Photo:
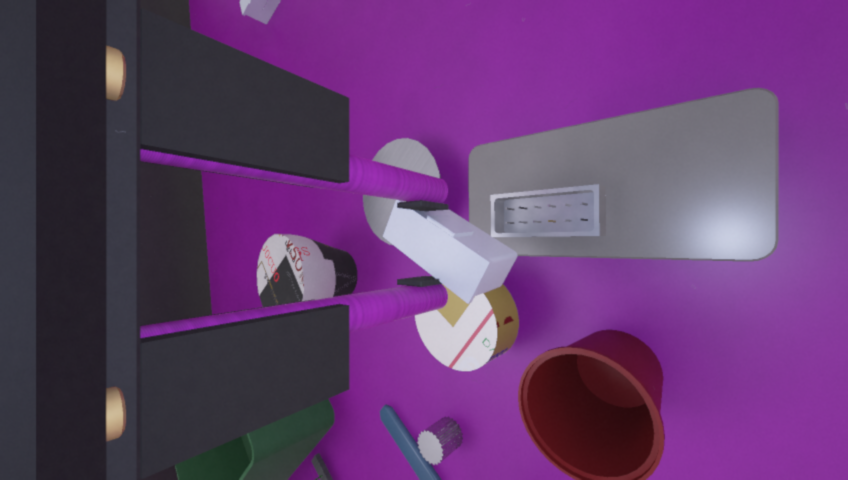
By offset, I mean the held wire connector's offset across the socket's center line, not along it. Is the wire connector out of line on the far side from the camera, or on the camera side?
On the far side from the camera, 17.3 mm.
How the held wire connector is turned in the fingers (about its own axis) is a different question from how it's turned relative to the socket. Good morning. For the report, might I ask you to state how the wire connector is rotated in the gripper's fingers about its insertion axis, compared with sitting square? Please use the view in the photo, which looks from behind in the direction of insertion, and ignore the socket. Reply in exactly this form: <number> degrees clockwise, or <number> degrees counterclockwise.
31 degrees clockwise
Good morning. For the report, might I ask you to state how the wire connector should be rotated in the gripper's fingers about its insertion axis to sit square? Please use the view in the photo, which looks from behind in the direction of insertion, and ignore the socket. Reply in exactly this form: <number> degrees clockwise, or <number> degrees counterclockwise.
31 degrees counterclockwise
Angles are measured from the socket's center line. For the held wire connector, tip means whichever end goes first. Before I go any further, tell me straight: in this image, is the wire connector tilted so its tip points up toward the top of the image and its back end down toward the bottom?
Yes
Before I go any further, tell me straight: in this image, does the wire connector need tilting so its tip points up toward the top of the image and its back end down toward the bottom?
No
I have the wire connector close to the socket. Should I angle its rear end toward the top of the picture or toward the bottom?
Top
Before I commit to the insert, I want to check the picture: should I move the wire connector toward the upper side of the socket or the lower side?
Move it toward the upper side in the picture.
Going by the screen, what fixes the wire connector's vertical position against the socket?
Bring it higher
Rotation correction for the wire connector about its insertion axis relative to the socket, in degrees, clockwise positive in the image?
-31
